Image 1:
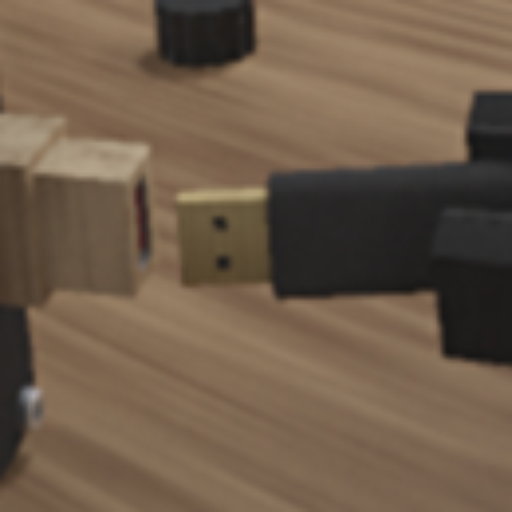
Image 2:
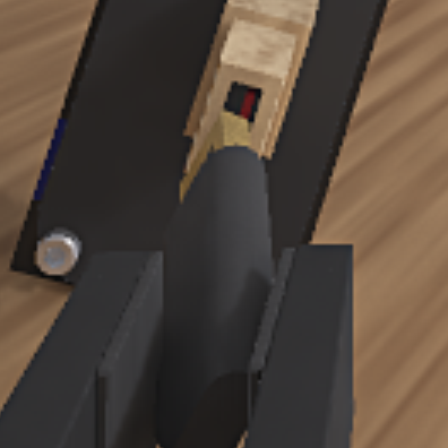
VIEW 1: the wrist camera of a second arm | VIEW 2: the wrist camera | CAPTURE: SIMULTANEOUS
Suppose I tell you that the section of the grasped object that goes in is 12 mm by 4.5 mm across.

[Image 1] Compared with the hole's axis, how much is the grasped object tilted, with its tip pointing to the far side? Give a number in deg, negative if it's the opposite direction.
-8
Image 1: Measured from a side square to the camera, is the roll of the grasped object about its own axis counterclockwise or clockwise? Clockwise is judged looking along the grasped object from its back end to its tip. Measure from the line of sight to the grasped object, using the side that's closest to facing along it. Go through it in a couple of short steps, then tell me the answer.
Across its tip, its midline runs from (177, 196) to (184, 282)
Square to the camera, that would run from (179, 194) to (182, 284)
So it's rolled about 17° counterclockwise
Final answer: Counterclockwise
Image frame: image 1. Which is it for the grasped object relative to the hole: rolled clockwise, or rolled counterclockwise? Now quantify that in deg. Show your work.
Across its tip, its midline runs from (177, 196) to (184, 282)
Matched to the hole, that would run from (176, 200) to (185, 278)
So it's rolled about 12° clockwise
Final answer: 12° clockwise
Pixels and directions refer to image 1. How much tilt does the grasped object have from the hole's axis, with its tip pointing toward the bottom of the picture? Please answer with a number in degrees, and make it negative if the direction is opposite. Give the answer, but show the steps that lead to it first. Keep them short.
Tip at (180, 239)
30 mm back along its center line: (408, 229)
If it were straight, that would be at (404, 257)
The difference has a component of 27.5 px toward the top of the picture
At about 7.68 px/mm, that's 27.5 / 7.68 = 3.6 mm
Its back end leans asin(3.6 / 30) = 7° that way, so its tip points toward the bottom of the picture
Final answer: 7
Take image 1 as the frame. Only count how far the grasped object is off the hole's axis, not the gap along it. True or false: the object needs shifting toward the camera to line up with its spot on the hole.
False
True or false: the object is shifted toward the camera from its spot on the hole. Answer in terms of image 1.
True
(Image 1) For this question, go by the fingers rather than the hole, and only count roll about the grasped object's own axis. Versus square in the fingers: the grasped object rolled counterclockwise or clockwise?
Clockwise
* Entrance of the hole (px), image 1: (143, 222)
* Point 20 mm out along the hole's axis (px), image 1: (288, 234)
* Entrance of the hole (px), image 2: (234, 125)
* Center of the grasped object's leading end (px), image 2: (214, 152)
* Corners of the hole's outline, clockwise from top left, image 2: (231, 80), (264, 89), (238, 169), (205, 161)
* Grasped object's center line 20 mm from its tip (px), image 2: (215, 242)
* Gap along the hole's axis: 5.7 mm
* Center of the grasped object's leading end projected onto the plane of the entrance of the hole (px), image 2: (221, 130)
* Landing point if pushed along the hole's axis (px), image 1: (140, 236)
